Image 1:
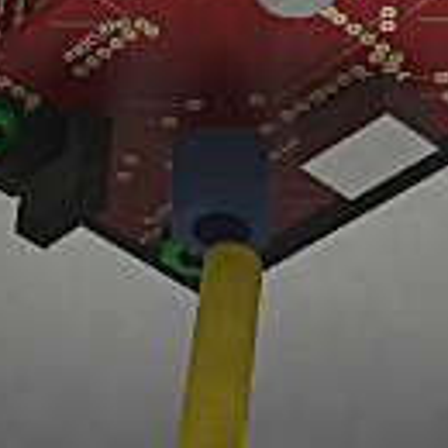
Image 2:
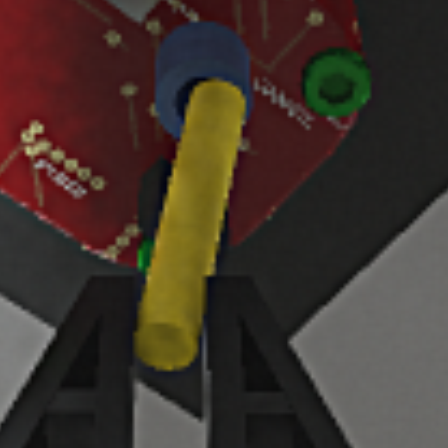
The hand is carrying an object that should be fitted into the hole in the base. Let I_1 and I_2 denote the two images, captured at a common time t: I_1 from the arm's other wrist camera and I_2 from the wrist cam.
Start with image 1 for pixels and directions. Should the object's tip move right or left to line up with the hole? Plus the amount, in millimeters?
Left, 1.0 mm
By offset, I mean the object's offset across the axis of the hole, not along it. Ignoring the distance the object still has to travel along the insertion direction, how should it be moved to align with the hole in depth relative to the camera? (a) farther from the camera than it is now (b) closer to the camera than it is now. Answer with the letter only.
b
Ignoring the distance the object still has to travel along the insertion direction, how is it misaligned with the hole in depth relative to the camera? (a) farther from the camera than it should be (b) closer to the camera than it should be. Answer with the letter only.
a
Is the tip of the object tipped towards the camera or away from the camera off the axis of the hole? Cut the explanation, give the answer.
Away
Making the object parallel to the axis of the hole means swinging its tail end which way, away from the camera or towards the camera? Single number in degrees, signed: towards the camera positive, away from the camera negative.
-9
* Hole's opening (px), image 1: (221, 231)
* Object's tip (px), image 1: (233, 264)
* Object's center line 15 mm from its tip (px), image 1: (212, 426)
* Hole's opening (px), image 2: (203, 102)
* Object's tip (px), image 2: (217, 103)
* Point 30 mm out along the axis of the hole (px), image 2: (207, 295)
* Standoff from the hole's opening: 2.2 mm
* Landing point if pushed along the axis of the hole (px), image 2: (217, 91)
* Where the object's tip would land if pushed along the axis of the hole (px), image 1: (233, 241)
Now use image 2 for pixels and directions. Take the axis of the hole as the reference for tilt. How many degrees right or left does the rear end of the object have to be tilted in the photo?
9° right.
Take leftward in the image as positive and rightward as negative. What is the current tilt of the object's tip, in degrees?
-9°
